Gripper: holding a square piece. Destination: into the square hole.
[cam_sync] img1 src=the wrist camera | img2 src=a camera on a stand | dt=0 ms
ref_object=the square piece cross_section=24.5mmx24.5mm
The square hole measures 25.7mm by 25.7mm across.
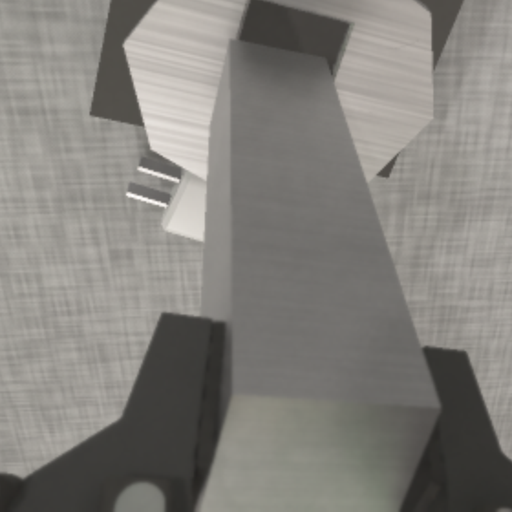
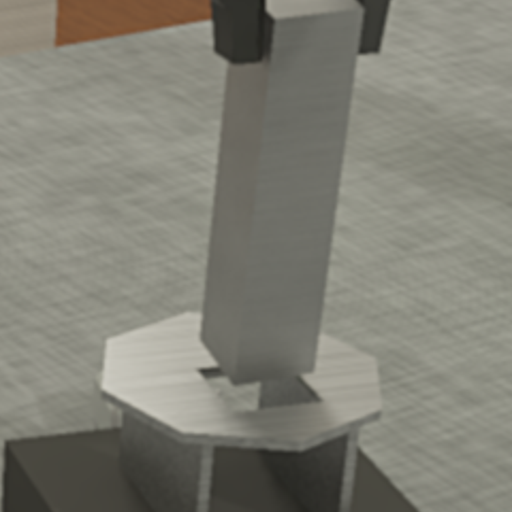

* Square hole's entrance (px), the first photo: (287, 55)
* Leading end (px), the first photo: (267, 92)
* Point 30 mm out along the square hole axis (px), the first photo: (287, 119)
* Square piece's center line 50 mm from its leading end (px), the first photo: (280, 198)
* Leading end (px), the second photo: (256, 356)
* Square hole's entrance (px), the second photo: (259, 384)
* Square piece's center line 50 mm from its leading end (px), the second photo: (274, 202)
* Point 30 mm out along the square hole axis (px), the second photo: (269, 286)
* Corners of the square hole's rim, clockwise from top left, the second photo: (199, 369), (283, 360), (320, 400), (234, 410)
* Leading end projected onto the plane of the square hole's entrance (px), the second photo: (255, 369)
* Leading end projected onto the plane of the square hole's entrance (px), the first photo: (267, 84)
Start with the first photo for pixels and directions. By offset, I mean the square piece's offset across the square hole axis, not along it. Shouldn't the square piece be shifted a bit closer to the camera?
Yes
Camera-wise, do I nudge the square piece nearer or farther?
nearer
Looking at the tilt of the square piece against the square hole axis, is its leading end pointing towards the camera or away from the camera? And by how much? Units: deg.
Away, 7 degrees
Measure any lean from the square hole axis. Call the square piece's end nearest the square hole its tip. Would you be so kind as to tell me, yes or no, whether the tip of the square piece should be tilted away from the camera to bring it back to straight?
No
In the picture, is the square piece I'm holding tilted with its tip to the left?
Yes
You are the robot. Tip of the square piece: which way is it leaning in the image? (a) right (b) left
b
